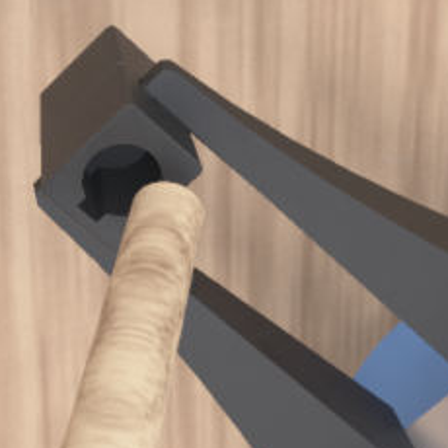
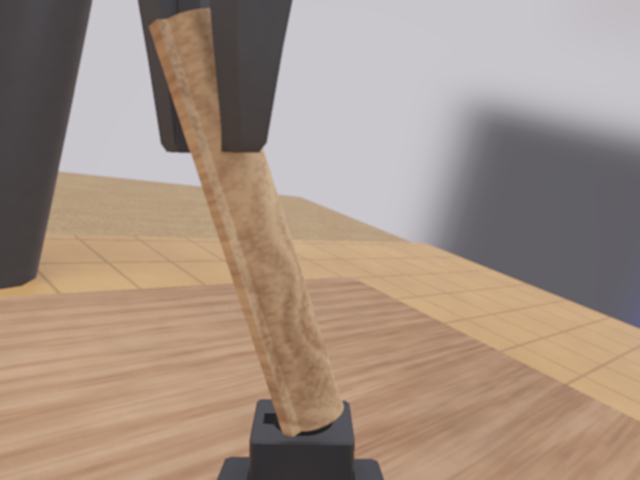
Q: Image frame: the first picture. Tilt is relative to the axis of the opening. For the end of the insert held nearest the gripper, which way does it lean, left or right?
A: left
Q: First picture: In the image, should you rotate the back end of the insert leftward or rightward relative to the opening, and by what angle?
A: Rightward, 17°
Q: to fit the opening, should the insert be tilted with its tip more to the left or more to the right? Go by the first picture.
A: left
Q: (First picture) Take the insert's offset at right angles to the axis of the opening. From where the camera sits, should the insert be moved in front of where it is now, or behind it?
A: in front
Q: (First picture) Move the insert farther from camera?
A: No
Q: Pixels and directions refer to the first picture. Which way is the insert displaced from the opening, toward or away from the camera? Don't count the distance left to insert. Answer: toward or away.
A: away
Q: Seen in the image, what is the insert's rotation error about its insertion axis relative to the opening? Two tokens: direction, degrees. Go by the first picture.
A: anticlockwise 43
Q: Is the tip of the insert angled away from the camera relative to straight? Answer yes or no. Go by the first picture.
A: no
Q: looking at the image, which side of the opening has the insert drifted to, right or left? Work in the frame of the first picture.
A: right
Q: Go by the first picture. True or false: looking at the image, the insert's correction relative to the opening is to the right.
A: False
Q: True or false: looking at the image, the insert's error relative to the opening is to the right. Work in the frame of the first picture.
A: True
